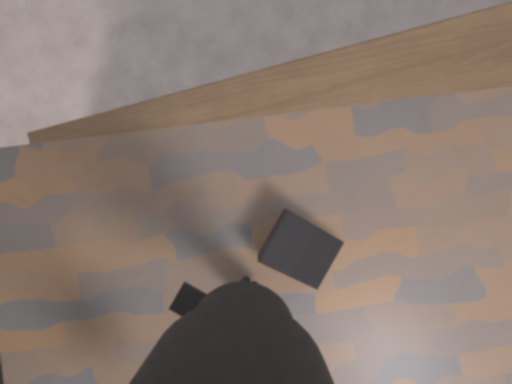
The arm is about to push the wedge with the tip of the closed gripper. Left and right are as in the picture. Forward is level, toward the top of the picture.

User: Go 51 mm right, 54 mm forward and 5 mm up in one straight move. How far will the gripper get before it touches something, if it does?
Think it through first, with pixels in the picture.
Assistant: Path of the gripper's tip: (246, 289) to (307, 225)
Height above the table: 9 mm to 14 mm
After 19 mm, a finger hits the wedge at (273, 268).
Answer: About 19 mm
